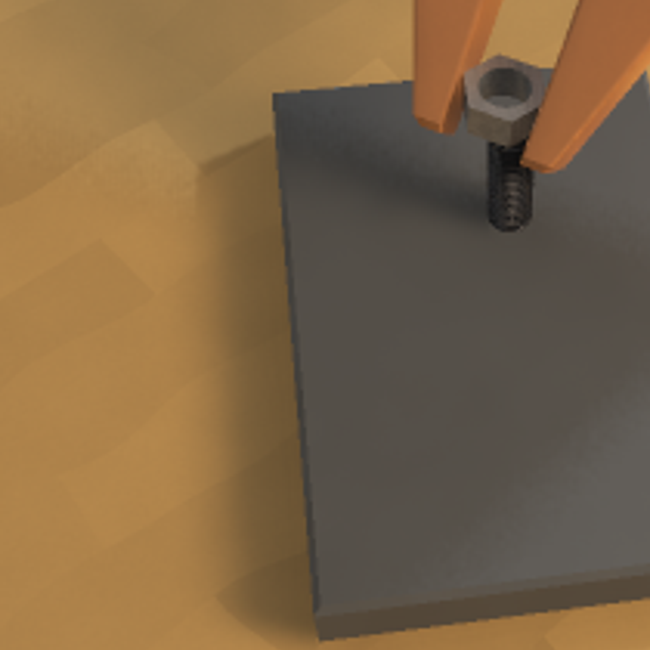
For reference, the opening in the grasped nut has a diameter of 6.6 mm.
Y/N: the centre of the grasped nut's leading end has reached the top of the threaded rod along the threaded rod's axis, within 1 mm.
yes
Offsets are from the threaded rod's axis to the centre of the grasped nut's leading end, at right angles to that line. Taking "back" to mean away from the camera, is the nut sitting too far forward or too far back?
too far back
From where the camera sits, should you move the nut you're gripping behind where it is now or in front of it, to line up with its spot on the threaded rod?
In front
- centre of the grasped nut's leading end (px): (502, 115)
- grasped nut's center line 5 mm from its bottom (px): (505, 87)
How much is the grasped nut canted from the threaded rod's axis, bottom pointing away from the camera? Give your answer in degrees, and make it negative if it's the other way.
-1
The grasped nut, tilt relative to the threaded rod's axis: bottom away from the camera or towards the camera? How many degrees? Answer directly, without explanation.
towards, 1°
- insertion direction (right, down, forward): [-0.03, 0.55, 0.83]
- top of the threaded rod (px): (511, 132)
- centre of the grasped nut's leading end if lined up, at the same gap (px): (511, 130)
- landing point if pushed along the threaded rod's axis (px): (502, 117)
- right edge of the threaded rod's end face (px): (534, 133)
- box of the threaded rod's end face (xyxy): [487, 114, 534, 150]
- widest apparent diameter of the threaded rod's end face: 47 px
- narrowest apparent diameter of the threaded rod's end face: 36 px
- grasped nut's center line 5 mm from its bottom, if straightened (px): (503, 88)
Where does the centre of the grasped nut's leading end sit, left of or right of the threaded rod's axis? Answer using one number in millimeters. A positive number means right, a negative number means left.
-1
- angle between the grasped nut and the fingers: 47°
